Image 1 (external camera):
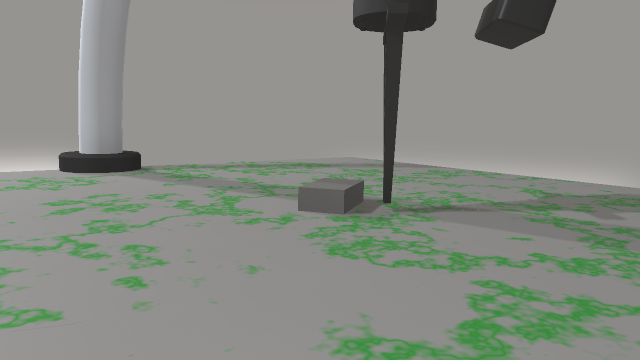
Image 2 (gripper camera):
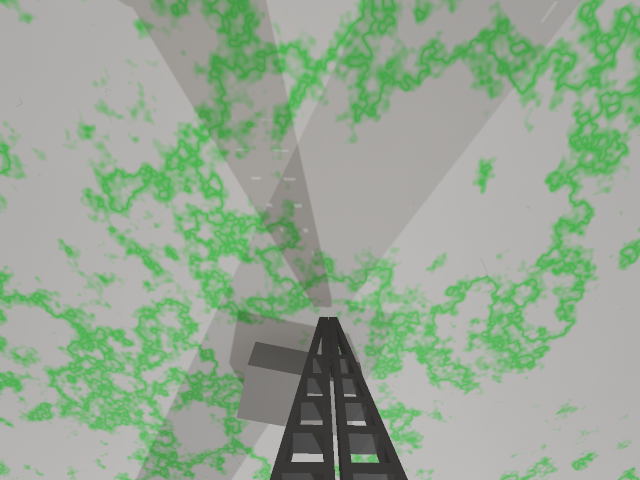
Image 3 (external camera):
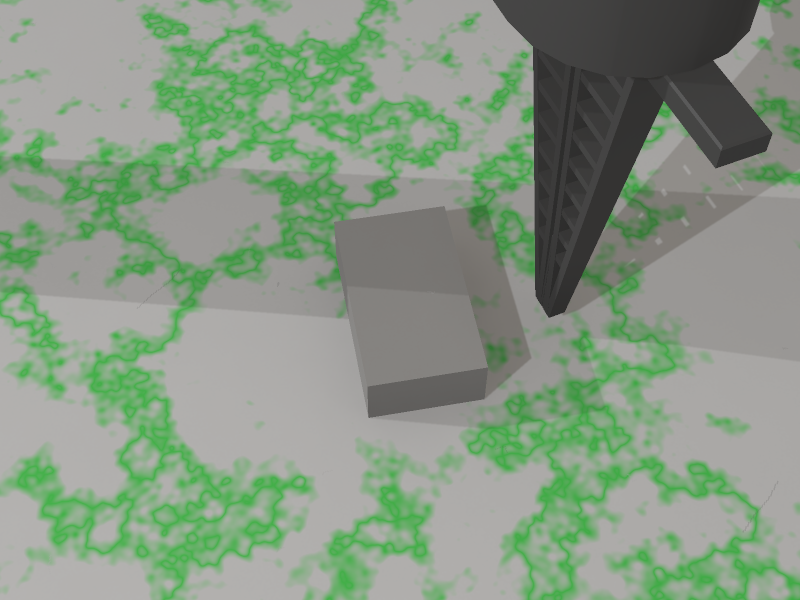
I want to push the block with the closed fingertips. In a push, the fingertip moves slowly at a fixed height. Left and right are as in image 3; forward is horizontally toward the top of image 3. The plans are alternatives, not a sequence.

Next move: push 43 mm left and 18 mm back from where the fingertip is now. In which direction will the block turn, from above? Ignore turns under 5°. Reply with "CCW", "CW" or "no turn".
CW

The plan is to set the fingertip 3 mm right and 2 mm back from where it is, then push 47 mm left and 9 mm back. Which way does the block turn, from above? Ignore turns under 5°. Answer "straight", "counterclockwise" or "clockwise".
clockwise

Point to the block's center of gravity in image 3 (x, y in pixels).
[407, 308]

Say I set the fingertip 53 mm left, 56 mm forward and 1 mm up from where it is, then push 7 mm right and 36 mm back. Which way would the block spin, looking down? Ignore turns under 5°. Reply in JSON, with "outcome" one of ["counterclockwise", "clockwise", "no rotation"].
{"outcome": "no rotation"}

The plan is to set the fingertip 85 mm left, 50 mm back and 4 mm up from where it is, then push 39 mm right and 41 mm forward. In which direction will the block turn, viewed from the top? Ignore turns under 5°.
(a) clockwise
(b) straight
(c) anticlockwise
c

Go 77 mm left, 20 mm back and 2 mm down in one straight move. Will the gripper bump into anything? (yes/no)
yes

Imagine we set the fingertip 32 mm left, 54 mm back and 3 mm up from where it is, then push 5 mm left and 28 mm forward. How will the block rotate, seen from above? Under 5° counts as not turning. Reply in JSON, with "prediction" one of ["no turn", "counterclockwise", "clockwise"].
{"prediction": "no turn"}

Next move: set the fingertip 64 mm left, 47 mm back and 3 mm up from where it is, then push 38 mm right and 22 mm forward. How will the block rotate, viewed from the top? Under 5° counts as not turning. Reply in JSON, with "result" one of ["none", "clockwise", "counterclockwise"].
{"result": "counterclockwise"}

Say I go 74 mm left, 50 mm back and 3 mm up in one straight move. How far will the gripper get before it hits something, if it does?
About 24 mm

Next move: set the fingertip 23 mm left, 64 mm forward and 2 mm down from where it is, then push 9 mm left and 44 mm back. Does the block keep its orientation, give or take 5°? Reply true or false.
true

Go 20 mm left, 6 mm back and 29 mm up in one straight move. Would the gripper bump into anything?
No.

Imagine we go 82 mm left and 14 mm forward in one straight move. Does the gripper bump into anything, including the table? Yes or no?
Yes

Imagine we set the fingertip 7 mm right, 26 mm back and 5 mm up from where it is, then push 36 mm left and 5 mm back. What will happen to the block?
It slides, and turns clockwise by about 15° (seen from above).

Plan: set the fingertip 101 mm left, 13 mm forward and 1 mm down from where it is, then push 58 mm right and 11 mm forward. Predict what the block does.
It slides, and turns clockwise by about 30° (seen from above).

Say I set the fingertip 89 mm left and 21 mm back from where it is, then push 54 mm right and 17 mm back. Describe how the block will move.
It slides, and turns counterclockwise by about 25° (seen from above).

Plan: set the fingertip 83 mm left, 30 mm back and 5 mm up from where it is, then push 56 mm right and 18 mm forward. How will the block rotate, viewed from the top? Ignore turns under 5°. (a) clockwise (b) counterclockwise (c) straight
b

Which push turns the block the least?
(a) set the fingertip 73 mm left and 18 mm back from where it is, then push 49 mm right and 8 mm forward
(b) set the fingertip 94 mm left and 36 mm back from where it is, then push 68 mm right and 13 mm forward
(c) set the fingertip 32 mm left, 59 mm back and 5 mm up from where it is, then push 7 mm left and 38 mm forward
(c)
